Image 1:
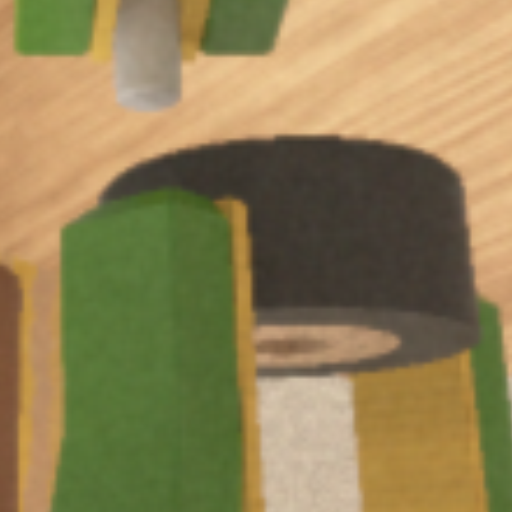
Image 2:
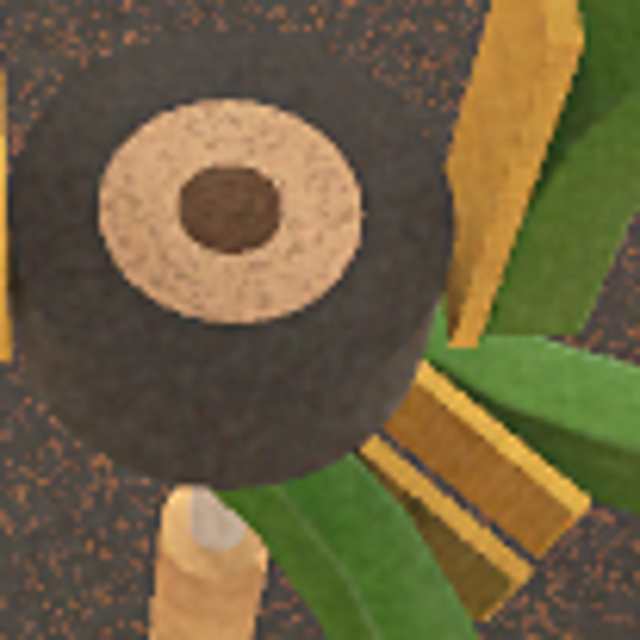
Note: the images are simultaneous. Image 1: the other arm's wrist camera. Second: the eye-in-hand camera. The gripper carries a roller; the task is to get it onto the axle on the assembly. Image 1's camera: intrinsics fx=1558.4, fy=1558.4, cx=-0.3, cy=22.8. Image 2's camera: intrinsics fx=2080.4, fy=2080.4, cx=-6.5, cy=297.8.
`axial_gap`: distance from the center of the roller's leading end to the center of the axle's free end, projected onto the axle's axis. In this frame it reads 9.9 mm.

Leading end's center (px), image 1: x=277, y=188
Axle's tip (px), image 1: x=149, y=102
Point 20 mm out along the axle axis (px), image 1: x=156, y=306
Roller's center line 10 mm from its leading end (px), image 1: x=284, y=295
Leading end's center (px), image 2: x=217, y=305
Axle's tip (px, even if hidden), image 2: x=258, y=252
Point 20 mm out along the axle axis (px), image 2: x=278, y=121
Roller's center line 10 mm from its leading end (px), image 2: x=226, y=240
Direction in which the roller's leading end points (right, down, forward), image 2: [0.03, 0.50, 0.87]
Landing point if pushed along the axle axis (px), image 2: x=210, y=363
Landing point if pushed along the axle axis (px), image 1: x=270, y=88
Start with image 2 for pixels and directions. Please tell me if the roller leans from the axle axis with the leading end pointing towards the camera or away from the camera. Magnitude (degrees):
0°
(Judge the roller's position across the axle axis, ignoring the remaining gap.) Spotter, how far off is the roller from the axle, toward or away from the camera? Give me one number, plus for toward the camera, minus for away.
+12 mm
